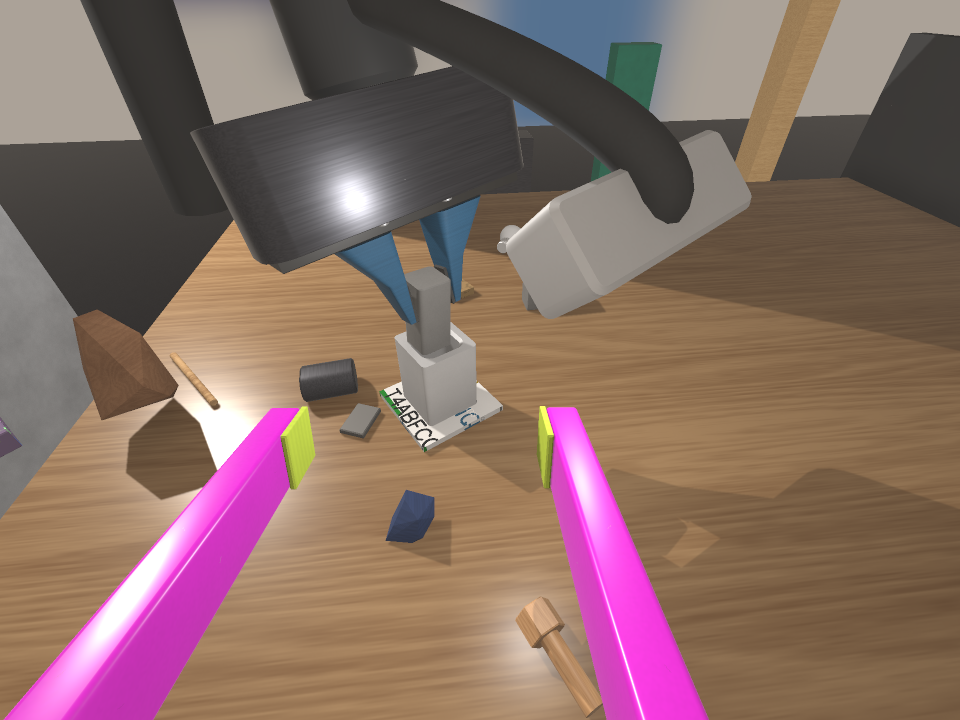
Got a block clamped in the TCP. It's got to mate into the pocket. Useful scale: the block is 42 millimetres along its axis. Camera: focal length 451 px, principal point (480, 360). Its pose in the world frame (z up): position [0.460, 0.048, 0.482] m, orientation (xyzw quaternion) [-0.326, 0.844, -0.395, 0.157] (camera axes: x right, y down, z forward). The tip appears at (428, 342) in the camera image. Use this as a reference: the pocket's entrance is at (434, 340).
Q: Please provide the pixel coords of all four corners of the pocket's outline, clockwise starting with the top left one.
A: (406, 338), (441, 324), (463, 343), (427, 358)
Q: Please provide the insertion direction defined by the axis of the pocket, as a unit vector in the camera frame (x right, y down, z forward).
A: [0.01, 0.77, 0.64]
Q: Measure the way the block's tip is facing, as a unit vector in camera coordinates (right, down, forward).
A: [-0.04, 0.77, 0.63]
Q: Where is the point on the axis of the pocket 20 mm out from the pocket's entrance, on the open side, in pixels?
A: (432, 311)
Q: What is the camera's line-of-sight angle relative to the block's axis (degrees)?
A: 52.8°
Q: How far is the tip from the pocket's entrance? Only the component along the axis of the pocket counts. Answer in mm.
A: 1 mm
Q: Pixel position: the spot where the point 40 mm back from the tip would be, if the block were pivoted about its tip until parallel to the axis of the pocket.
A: (422, 280)
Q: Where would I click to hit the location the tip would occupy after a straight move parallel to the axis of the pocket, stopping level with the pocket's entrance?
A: (428, 343)
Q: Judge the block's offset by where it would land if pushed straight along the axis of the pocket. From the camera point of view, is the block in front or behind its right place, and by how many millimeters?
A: In front, 2 mm
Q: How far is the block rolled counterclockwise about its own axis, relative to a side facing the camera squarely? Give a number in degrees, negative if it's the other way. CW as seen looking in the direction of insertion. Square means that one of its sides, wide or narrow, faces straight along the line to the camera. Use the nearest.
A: 32.0
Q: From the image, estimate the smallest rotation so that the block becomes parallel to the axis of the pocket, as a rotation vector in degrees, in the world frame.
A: [-2, 2, 0]
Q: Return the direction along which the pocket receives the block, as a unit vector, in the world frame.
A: [0.00, 0.00, -1.00]
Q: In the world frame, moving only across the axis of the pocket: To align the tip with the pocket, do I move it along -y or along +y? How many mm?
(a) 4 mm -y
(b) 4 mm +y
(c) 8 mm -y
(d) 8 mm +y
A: a
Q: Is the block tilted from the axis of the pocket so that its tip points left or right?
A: left
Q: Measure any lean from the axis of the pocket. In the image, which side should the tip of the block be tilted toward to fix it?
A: Right
